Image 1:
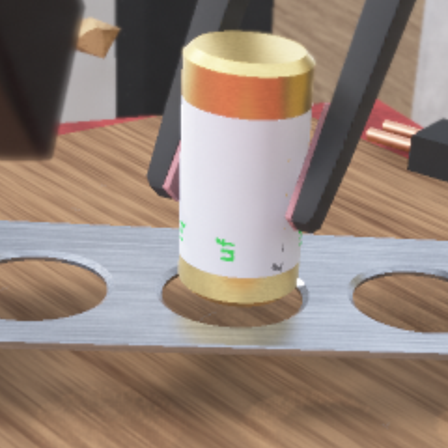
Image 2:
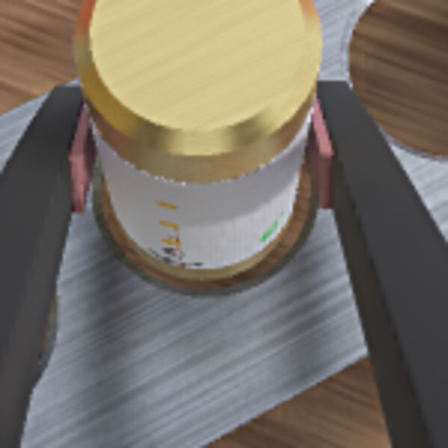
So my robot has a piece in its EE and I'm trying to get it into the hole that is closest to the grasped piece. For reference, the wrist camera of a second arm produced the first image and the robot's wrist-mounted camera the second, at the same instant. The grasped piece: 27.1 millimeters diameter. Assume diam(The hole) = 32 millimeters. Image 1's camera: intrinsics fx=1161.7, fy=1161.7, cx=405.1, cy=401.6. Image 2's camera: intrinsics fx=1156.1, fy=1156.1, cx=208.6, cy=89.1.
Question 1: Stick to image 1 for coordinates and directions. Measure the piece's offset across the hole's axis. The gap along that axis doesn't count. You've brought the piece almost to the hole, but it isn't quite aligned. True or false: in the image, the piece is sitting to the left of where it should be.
False
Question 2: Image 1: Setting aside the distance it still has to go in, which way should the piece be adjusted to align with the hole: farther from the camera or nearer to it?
Nearer
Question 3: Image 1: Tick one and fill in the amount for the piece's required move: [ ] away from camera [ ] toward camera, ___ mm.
Toward camera, 1.8 mm
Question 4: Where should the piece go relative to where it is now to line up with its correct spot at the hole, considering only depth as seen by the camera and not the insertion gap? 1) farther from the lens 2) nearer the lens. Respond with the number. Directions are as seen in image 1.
2
